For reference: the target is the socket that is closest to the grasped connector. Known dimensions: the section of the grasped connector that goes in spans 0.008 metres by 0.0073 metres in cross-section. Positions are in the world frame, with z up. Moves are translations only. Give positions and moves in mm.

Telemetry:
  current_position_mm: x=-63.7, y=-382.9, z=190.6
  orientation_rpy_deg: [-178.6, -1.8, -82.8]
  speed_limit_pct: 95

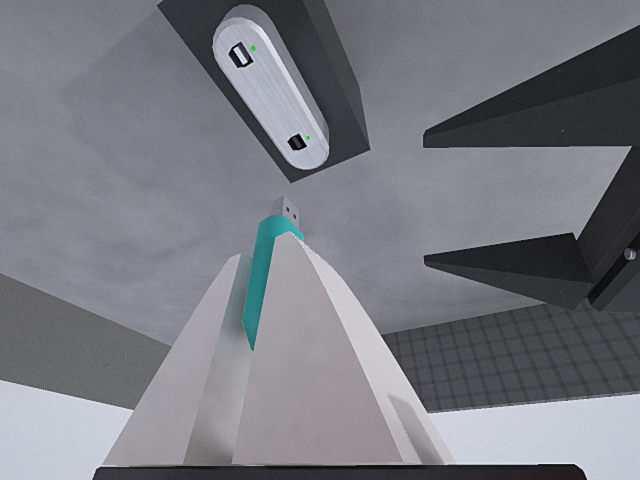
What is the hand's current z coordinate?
190.6 mm
